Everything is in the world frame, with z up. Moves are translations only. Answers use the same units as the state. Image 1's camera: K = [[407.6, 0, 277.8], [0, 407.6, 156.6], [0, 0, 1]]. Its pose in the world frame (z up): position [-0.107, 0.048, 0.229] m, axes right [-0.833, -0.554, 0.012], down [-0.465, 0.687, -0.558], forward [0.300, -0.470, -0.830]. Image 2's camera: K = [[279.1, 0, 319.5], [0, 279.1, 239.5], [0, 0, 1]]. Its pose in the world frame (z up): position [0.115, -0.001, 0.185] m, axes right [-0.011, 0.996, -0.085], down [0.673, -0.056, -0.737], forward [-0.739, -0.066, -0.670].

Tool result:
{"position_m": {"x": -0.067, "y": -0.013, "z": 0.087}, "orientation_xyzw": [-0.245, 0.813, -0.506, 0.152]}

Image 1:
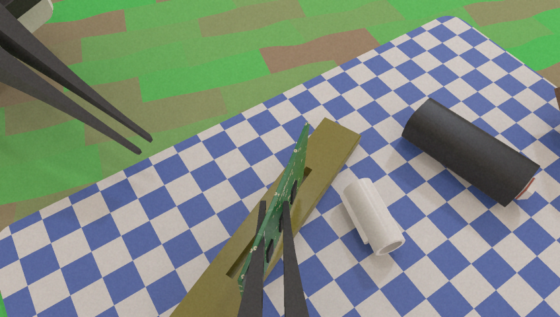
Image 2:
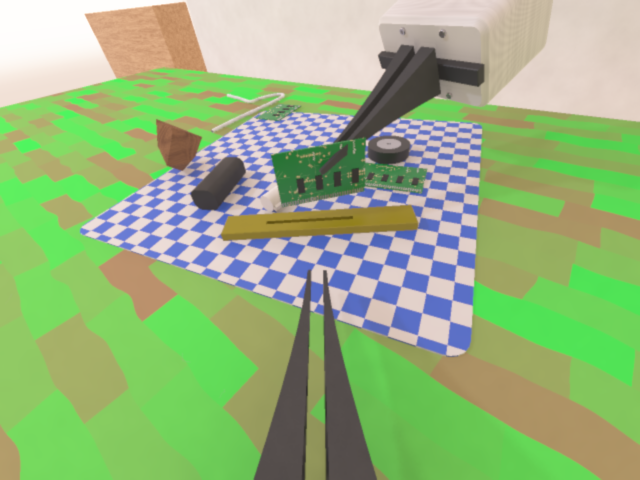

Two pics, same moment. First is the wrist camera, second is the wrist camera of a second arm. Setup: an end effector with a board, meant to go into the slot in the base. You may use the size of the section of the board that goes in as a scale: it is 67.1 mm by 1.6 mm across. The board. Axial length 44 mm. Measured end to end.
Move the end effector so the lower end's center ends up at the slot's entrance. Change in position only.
{"x": 0.011, "y": -0.012, "z": -0.012}
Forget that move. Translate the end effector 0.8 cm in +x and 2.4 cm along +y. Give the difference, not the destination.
{"x": 0.008, "y": 0.024, "z": 0.000}
